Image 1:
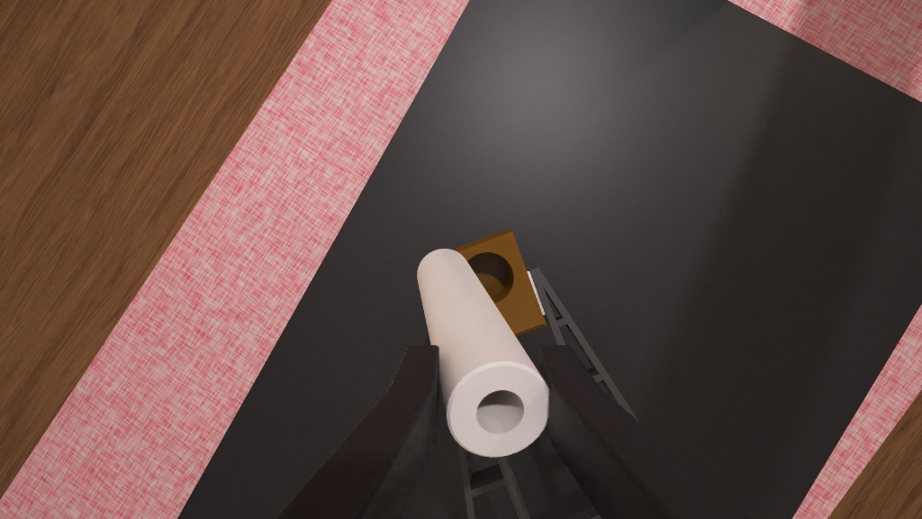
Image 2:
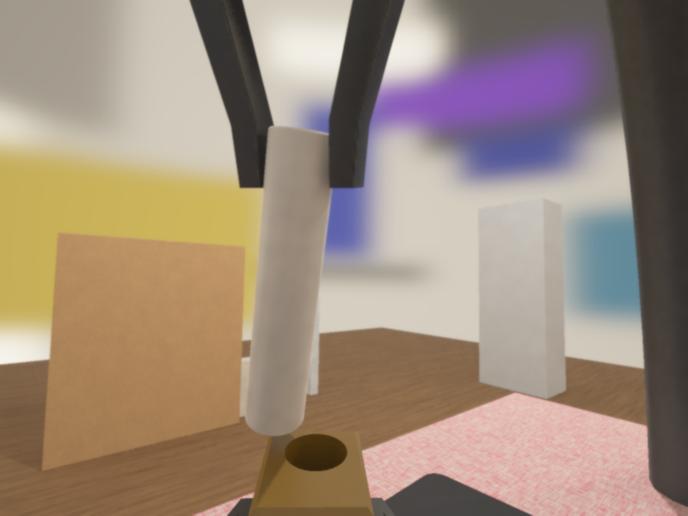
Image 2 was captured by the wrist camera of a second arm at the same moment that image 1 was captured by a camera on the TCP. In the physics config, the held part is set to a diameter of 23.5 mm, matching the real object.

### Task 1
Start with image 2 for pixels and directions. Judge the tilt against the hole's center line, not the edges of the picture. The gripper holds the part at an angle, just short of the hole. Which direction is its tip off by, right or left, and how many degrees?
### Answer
Left, 4 degrees

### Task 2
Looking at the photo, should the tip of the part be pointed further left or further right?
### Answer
It should be pointed further right.

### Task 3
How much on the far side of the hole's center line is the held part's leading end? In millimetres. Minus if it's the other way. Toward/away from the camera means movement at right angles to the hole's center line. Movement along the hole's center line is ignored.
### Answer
10.7

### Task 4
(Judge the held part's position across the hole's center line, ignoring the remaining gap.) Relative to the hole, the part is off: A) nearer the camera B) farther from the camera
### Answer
B

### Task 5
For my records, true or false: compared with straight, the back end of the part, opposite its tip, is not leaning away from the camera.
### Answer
True

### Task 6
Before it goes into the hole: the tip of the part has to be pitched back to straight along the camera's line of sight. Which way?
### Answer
Toward the lens

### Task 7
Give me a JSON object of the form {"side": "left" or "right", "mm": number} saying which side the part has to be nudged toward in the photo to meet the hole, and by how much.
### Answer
{"side": "right", "mm": 16.8}

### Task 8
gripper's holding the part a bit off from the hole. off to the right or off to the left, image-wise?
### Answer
to the left
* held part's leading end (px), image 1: (443, 274)
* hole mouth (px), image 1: (487, 278)
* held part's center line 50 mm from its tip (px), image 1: (460, 314)
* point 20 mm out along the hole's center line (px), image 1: (490, 285)
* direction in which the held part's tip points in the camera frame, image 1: [-0.14, -0.24, 0.96]
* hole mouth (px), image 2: (316, 451)
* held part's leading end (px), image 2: (274, 415)
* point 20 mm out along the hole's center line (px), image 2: (318, 400)
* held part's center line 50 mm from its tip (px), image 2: (286, 300)
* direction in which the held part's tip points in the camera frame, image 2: [-0.13, 0.96, 0.23]
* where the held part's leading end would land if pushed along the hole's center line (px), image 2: (274, 436)
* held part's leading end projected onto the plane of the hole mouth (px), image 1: (444, 272)

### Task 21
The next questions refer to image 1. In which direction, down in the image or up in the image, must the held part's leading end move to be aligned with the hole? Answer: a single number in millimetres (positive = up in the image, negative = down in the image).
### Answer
-3.0

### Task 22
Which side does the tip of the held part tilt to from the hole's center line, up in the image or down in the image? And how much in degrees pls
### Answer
up, 8°

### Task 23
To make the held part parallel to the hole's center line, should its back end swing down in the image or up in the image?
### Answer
up

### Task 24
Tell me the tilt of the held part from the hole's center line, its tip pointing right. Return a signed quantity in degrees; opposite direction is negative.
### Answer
-8

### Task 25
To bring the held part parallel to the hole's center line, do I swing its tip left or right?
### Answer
right
